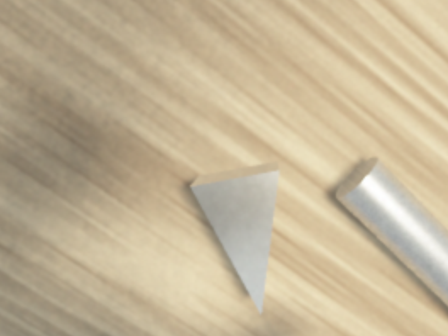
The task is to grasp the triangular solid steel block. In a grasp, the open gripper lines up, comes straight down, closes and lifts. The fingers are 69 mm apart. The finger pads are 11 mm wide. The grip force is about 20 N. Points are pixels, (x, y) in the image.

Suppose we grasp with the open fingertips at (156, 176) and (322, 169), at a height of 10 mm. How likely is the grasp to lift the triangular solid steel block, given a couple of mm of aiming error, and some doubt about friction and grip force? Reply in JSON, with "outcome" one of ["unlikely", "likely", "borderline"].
{"outcome": "borderline"}
